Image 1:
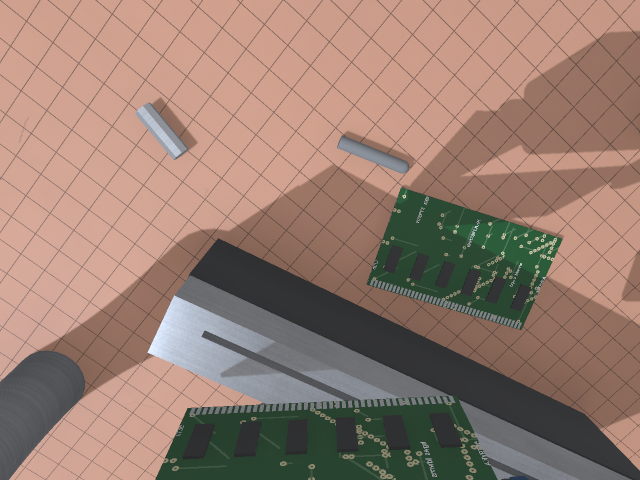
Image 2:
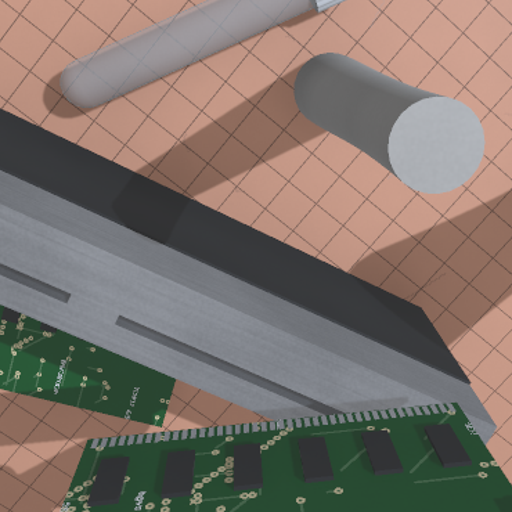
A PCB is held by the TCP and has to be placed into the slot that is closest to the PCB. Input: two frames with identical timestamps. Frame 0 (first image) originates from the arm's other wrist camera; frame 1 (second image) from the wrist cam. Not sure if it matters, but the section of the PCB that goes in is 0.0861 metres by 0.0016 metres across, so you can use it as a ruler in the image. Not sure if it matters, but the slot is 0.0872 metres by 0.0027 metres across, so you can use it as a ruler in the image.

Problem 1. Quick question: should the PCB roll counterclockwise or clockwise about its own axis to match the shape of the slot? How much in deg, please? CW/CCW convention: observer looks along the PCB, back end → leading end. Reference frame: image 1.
Clockwise, 30°

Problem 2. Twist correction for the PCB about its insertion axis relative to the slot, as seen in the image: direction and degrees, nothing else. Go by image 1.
clockwise 30°

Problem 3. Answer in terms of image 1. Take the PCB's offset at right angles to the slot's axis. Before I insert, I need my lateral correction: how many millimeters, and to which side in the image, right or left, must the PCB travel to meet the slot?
0.8 mm, left

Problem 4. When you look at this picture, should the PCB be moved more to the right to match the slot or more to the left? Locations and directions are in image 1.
left

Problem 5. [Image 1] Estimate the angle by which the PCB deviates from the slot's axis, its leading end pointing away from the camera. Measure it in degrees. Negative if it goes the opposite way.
-1
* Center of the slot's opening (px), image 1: x=318, y=385
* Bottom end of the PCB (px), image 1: x=321, y=403
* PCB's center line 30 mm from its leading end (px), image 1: x=322, y=473
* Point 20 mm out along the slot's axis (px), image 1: x=319, y=420
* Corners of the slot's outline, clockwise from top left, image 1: x=207, y=331, x=424, y=428, x=421, y=434, x=204, y=338
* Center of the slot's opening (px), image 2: x=277, y=388
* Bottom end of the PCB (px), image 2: x=276, y=423
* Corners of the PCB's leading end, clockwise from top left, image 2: x=97, y=437, x=448, y=402, x=448, y=408, x=98, y=444
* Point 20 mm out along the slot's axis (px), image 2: x=281, y=436
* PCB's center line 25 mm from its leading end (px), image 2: x=285, y=494
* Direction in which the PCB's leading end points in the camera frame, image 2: [-0.09, -0.19, 0.98]
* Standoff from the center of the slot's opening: 13.0 mm
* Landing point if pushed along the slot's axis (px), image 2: x=274, y=393
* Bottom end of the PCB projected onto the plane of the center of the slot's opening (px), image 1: x=320, y=381

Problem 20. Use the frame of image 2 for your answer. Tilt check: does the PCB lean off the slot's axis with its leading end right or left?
Left

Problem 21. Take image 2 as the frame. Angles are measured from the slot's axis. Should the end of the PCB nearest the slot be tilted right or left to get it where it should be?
right
